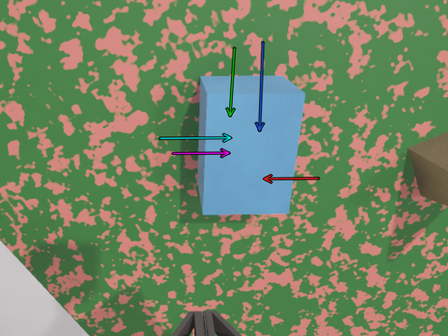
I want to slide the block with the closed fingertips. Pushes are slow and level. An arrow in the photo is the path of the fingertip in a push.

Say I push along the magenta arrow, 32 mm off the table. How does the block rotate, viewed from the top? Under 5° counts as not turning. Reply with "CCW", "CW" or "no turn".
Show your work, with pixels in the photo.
The push goes from (172, 153) to (228, 153).
In the photo, it goes mostly right.
The center of mass is at (243, 143). Projected to the push's height, it's at (248, 153).
The push's line passes through the center of mass.
Pushing right, through the center of mass, slides it with almost no turn.
Answer: no turn
